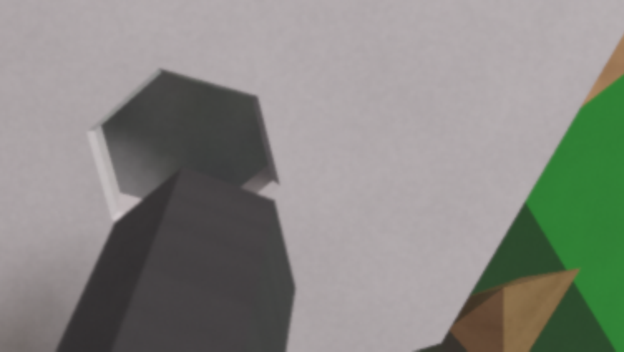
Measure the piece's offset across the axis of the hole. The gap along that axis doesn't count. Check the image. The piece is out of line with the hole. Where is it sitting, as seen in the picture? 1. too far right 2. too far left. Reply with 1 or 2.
1
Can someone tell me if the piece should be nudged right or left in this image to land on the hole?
It should be nudged left.
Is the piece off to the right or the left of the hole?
It's off to the right.
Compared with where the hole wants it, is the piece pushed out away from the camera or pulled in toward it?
Pulled in
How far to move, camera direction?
2.2 mm away from the camera.
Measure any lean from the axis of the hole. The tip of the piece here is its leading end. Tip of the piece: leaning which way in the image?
Right
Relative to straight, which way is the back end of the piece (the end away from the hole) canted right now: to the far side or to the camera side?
Camera side
